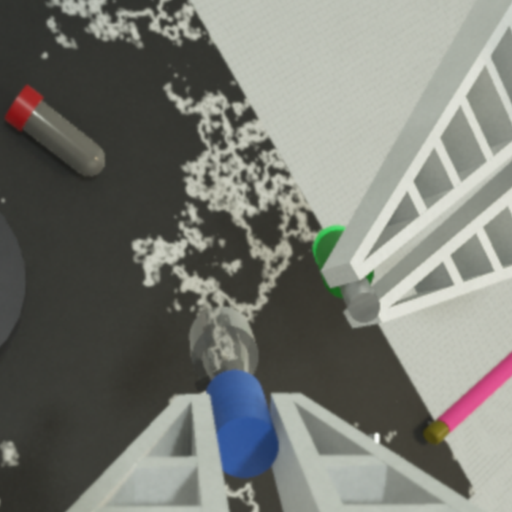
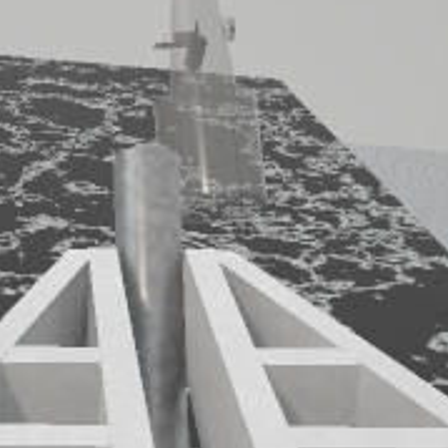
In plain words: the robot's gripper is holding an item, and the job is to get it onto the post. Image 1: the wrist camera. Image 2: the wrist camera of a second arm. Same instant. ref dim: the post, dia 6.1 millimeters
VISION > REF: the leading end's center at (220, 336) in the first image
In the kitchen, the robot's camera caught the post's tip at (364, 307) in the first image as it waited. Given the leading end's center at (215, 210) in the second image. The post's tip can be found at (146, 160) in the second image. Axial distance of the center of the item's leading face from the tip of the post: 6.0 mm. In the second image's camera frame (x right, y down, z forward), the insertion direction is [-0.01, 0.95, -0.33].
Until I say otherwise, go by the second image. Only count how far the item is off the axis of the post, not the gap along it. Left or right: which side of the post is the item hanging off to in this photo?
right
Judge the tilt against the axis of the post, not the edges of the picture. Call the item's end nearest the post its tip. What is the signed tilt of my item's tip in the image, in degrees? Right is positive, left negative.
3°
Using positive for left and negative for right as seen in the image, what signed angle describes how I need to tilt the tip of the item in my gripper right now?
3°
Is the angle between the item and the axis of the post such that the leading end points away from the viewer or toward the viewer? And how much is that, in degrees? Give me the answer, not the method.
6 degrees away
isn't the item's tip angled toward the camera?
no
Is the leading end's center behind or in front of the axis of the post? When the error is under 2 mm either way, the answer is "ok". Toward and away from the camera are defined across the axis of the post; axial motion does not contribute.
Behind
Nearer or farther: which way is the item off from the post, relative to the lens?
Farther
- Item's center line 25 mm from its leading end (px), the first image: (230, 379)
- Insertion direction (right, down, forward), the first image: [0.12, -0.36, 0.92]
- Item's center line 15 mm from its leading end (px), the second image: (202, 88)
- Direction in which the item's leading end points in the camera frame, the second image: [0.07, 0.97, -0.23]
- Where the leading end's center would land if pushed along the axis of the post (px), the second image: (217, 259)
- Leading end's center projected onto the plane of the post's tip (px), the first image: (221, 328)
